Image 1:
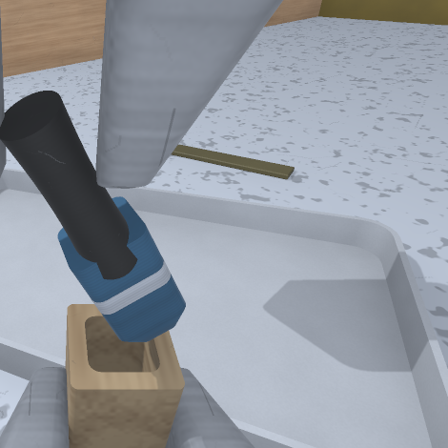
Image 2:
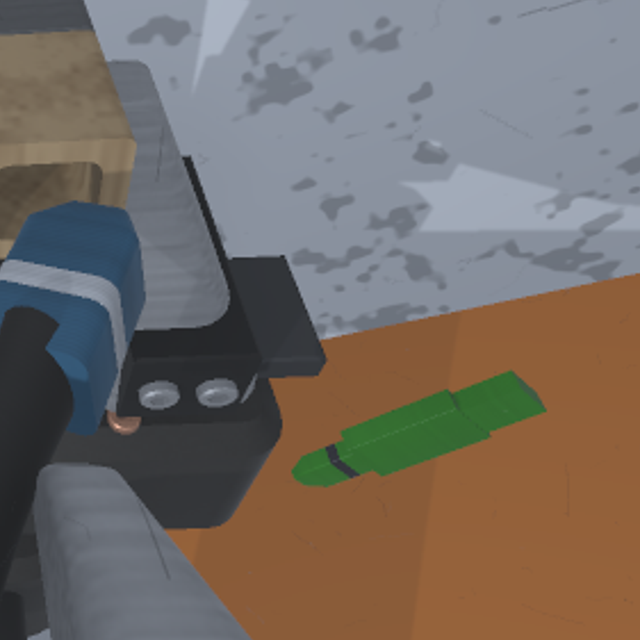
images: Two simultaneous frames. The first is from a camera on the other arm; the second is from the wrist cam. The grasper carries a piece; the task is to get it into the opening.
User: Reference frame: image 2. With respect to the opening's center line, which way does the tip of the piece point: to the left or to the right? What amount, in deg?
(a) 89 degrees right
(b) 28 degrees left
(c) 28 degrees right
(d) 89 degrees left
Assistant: c
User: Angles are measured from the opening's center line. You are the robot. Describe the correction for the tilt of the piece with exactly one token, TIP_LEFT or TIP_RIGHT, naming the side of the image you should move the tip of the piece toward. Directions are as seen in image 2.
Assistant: TIP_LEFT
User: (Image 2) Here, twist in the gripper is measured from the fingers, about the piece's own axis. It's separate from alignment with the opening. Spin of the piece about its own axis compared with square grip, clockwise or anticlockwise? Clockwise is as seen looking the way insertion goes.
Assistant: Anticlockwise
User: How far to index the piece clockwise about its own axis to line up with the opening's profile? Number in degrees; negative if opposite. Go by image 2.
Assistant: 12
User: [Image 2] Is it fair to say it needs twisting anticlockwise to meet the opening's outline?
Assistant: No
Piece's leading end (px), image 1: (152, 320)
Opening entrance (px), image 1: (120, 342)
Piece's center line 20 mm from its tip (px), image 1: (103, 239)
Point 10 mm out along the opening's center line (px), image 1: (126, 301)
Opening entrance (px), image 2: (44, 202)
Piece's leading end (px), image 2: (100, 227)
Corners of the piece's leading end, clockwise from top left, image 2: (65, 199), (129, 209), (134, 255), (73, 243)
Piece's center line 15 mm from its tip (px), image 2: (53, 331)
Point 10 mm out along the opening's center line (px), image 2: (61, 271)
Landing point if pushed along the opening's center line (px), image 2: (90, 195)
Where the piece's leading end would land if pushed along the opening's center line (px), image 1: (148, 338)
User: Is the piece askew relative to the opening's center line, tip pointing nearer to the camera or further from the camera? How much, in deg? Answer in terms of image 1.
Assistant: Further, 10 degrees
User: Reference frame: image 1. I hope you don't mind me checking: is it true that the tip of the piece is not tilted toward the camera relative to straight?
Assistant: Yes
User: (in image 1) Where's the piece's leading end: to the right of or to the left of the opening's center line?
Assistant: Right
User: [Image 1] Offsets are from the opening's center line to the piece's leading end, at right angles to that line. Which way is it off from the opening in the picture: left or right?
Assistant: Right
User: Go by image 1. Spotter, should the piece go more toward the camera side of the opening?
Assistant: Yes
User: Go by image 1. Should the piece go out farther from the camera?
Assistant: No
